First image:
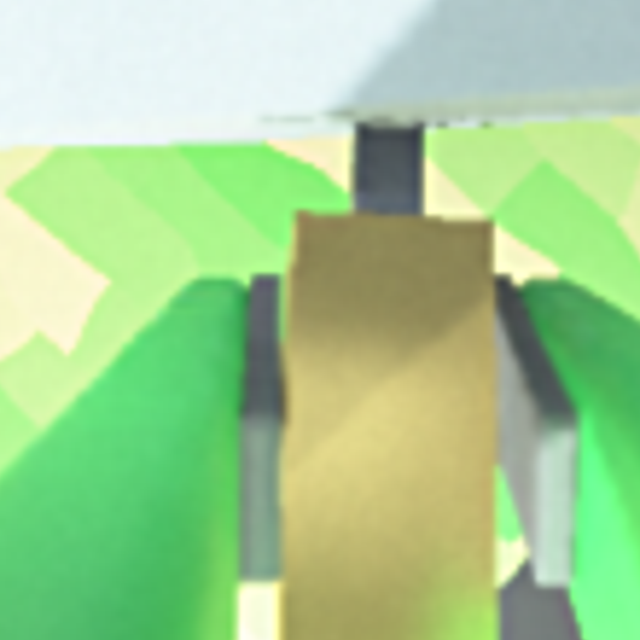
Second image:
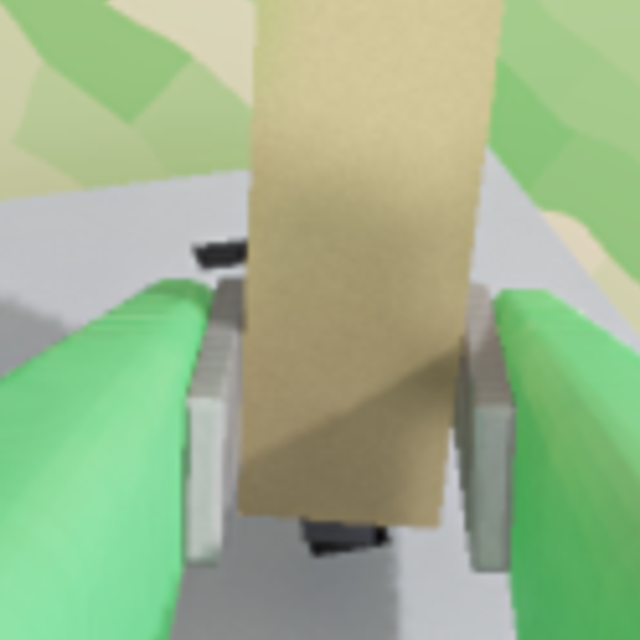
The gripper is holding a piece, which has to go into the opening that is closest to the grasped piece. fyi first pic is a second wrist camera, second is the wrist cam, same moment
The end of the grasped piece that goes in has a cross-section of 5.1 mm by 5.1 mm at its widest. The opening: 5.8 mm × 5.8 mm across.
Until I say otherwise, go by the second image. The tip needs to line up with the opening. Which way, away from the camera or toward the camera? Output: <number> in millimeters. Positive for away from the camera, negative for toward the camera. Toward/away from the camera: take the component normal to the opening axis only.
0.1
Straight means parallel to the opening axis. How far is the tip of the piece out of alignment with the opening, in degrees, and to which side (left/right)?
5 degrees, left
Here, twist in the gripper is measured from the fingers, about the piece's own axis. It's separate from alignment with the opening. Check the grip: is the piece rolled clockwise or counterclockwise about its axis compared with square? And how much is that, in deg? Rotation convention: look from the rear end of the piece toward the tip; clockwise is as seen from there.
Unclear from this view: probably between 17° clockwise and 15° counterclockwise. I'd look again from closer, or from another side.
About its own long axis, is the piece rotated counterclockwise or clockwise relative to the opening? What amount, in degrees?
Unclear from this view: probably between 29° clockwise and 2° counterclockwise. A closer look or another angle would help.
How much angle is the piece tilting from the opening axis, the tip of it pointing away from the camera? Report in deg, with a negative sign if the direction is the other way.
18
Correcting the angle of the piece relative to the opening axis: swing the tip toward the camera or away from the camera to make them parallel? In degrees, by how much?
Toward, 18°
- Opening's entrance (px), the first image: (380, 120)
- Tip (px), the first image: (386, 135)
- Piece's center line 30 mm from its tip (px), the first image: (379, 560)
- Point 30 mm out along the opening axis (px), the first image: (407, 533)
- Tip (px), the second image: (339, 516)
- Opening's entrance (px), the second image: (344, 529)
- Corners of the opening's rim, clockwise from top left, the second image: (296, 515), (373, 502), (393, 543), (313, 557)
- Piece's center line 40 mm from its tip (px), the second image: (373, 79)
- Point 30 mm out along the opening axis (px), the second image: (326, 141)
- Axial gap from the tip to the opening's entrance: 1.1 mm
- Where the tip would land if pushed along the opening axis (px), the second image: (339, 530)
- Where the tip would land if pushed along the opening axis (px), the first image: (385, 120)
